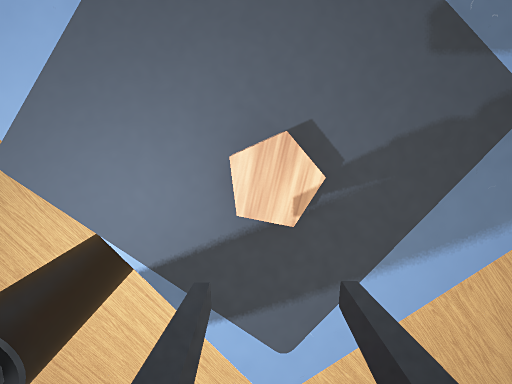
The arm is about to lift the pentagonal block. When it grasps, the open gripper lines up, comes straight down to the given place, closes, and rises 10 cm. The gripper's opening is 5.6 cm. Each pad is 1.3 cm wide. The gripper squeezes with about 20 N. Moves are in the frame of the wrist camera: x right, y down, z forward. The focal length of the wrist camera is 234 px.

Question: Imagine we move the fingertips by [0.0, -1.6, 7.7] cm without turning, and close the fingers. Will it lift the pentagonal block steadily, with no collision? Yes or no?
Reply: No

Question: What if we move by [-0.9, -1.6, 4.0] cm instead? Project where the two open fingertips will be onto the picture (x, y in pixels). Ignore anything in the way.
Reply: [208, 238] and [300, 238]

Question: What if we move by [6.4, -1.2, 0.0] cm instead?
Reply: [359, 266] and [486, 265]

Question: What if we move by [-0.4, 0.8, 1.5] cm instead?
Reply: [209, 297] and [321, 296]

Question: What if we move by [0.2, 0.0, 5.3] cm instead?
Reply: [229, 259] and [314, 258]
